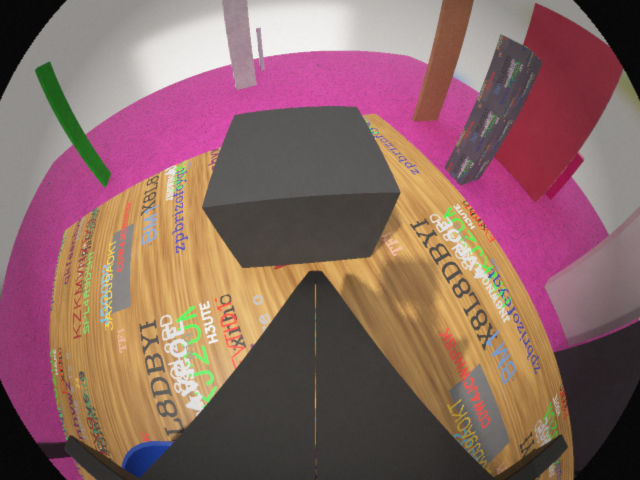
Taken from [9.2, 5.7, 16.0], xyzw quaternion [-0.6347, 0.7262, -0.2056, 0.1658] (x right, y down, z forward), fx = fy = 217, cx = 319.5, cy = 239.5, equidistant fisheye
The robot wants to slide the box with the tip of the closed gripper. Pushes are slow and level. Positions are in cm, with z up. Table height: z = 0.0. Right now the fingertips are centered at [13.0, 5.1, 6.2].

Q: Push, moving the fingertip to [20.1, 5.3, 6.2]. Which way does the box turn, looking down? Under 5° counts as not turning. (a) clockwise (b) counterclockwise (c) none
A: c

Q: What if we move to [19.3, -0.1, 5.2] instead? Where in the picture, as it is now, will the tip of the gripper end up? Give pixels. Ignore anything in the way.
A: [377, 187]

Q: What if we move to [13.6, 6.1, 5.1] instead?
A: [296, 273]
